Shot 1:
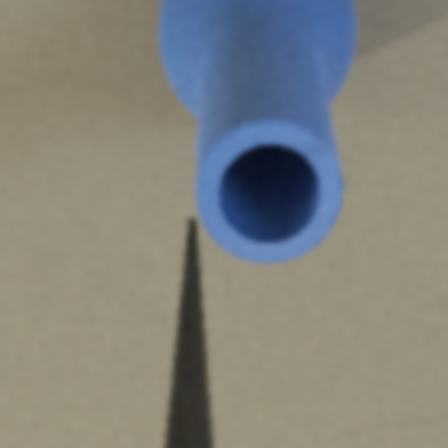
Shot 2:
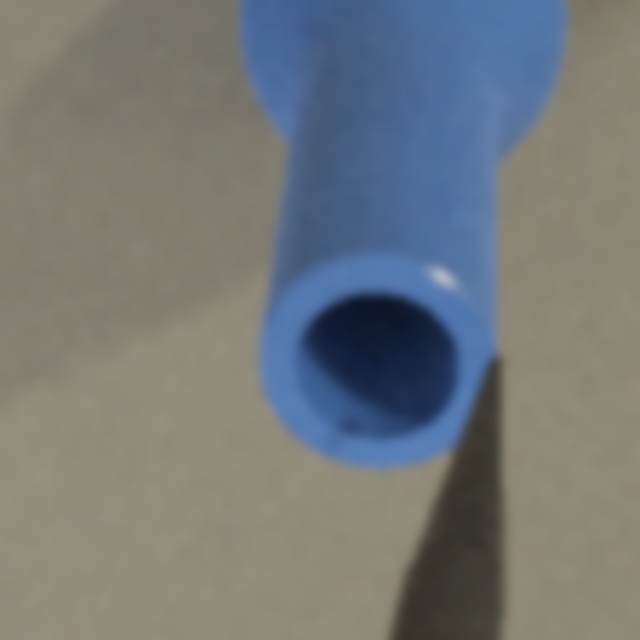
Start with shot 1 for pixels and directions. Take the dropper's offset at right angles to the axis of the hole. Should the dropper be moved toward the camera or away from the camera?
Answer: toward the camera
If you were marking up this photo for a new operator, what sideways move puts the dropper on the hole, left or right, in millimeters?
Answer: Right, 9.6 mm
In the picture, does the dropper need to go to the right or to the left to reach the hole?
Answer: It needs to go to the right.
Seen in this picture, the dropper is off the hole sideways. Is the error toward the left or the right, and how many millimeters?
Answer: Toward the left, 9.6 mm
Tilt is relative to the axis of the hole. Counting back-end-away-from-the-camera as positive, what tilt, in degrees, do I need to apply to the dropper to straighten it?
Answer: -13 degrees
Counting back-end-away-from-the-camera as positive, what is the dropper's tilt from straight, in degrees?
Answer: 13 degrees
